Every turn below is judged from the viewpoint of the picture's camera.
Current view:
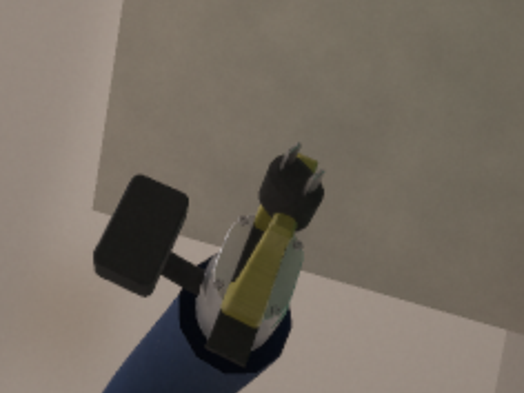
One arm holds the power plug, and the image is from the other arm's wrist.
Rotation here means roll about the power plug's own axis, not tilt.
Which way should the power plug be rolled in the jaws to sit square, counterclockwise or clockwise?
Counterclockwise

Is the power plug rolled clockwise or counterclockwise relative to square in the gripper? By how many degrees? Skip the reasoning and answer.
Clockwise, 30 deg
